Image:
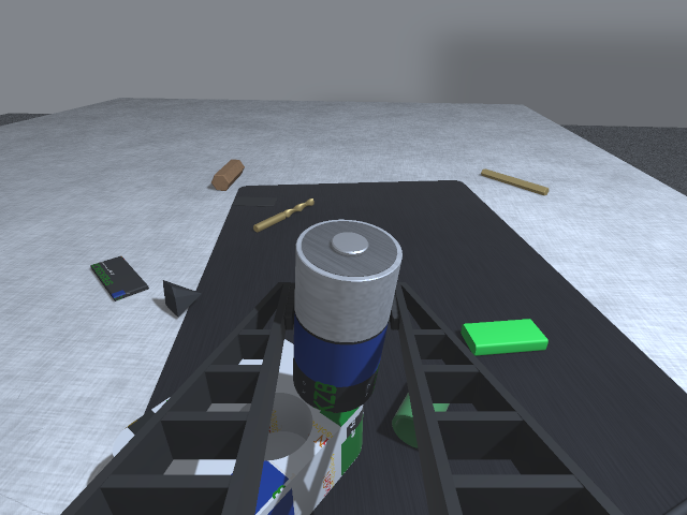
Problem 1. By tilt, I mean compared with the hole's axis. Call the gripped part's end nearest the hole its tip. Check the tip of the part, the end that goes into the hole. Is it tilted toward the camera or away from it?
Away from it
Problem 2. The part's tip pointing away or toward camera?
away
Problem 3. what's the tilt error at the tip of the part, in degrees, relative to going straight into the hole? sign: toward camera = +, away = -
-7.5°
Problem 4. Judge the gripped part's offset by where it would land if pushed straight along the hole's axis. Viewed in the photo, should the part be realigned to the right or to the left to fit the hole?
Left
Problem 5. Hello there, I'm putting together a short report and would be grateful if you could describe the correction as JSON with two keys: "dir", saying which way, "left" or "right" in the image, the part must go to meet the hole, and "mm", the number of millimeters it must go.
{"dir": "left", "mm": 20.7}
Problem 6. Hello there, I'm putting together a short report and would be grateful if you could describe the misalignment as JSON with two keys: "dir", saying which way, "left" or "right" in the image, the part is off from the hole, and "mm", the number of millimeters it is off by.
{"dir": "right", "mm": 20.7}
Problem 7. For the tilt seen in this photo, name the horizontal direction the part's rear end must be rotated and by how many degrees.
Left, 3.9°
